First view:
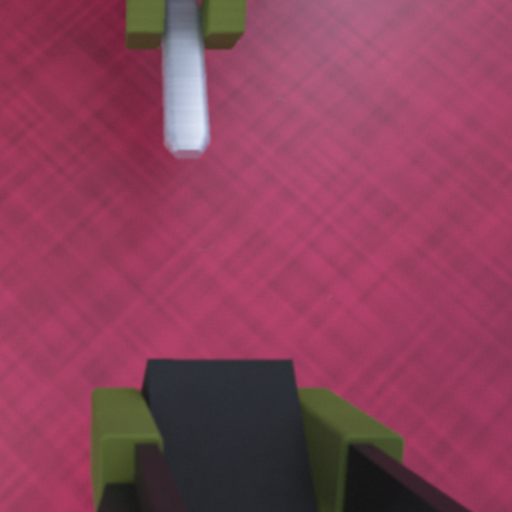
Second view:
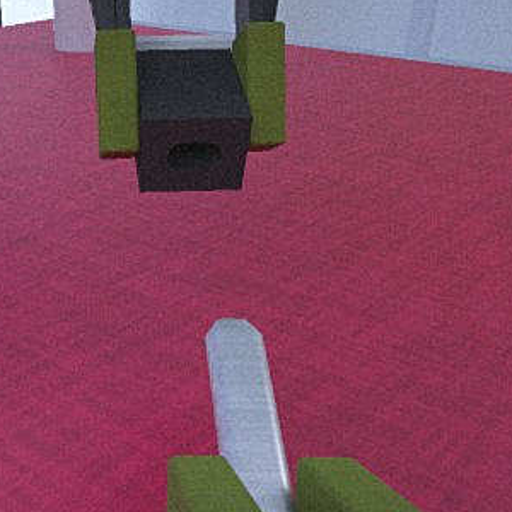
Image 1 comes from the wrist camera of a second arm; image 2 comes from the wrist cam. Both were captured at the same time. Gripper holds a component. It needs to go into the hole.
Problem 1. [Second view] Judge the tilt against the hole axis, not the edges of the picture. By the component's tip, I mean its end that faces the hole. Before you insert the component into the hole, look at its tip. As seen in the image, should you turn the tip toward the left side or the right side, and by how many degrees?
The left side, 2 degrees
